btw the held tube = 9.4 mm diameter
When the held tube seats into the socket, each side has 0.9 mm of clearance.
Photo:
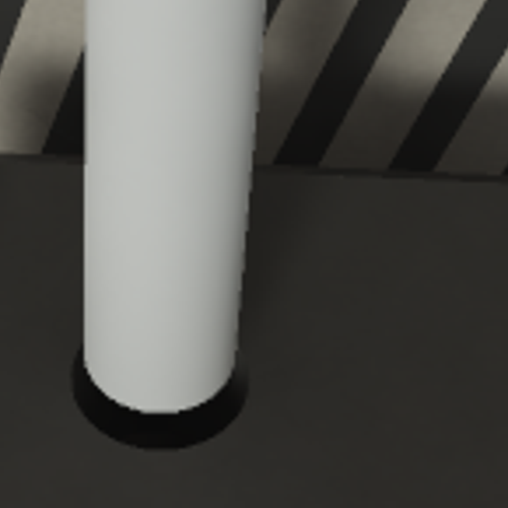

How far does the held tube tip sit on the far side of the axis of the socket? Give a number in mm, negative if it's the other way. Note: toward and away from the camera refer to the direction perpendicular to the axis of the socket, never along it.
0.7
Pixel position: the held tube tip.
(159, 351)
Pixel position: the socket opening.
(160, 377)
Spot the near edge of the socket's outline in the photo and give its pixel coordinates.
(157, 450)
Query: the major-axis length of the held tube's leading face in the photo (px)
150 px
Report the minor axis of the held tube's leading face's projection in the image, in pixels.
117 px
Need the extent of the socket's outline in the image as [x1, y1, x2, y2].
[71, 308, 248, 450]
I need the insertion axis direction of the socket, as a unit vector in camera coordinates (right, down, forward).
[-0.06, 0.71, 0.70]
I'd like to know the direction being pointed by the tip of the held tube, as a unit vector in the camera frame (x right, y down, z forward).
[-0.06, 0.71, 0.70]
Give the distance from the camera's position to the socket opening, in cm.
12.5 cm
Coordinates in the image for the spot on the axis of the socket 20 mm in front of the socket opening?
(170, 153)
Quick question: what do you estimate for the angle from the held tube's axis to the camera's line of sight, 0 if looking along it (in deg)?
39 deg
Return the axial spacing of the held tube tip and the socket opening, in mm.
1.7 mm
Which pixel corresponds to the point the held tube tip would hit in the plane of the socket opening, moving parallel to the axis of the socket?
(159, 368)
